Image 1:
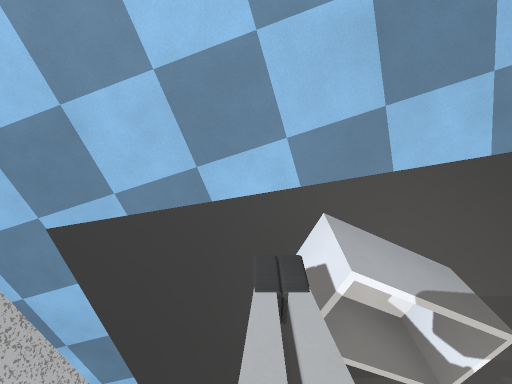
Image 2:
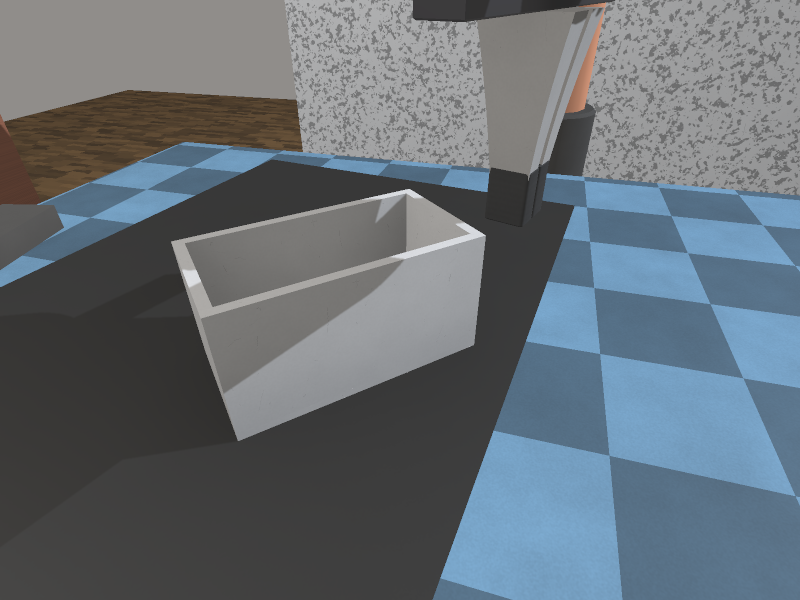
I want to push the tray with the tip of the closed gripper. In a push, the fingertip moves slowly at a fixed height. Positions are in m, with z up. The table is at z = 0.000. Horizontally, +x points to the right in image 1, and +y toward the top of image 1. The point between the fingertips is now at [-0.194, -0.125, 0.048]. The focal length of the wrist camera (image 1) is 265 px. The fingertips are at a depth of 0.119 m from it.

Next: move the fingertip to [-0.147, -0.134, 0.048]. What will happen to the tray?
It slides, and turns clockwise by about 15° (seen from above).

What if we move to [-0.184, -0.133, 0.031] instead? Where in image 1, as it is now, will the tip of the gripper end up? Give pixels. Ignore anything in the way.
[292, 258]

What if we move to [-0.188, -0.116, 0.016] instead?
[283, 216]

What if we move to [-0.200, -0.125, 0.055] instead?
[264, 282]

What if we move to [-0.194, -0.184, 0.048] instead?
[273, 355]

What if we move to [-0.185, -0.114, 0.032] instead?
[293, 229]

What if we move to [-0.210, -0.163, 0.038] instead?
[243, 311]

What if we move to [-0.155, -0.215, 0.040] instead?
[334, 376]
